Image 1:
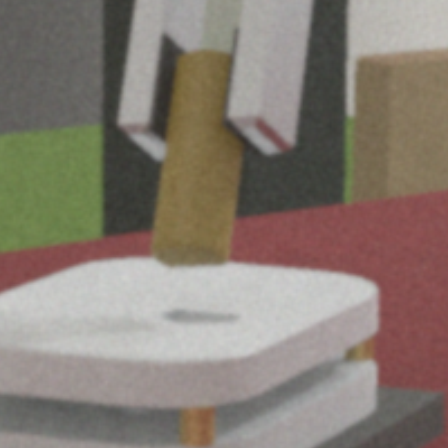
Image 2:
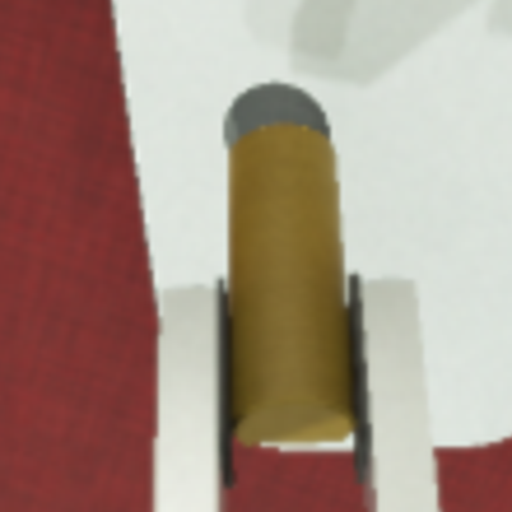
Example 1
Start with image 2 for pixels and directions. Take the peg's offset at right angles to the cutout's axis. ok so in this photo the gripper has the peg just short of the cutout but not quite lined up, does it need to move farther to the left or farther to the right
farther to the left

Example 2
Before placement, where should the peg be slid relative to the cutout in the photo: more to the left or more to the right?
It should be slid more to the left.

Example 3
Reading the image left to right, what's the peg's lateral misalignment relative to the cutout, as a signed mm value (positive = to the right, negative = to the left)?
+1.4 mm

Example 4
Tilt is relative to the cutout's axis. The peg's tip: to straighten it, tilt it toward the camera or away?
Away, by 27°.

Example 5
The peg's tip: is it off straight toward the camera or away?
Toward, by 27°.

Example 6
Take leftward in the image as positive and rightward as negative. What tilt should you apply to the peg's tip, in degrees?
-16°

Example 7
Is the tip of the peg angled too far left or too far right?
Too far left

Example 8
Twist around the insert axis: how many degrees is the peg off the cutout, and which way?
5°, clockwise

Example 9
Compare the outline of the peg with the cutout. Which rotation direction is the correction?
Counterclockwise

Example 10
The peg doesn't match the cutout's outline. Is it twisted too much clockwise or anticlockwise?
clockwise

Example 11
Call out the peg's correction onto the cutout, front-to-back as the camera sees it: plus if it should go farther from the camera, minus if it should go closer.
+1.1 mm
